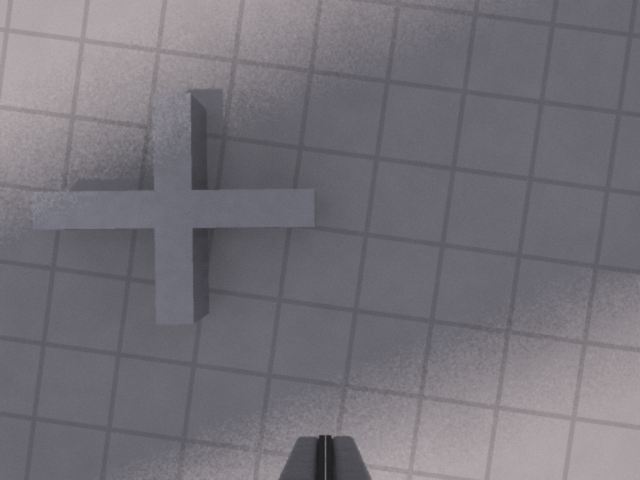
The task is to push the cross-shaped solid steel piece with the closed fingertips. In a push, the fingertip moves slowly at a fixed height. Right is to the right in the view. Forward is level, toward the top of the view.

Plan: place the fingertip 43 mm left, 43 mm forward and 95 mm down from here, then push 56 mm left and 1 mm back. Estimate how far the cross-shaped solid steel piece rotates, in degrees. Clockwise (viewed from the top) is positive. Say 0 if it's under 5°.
36
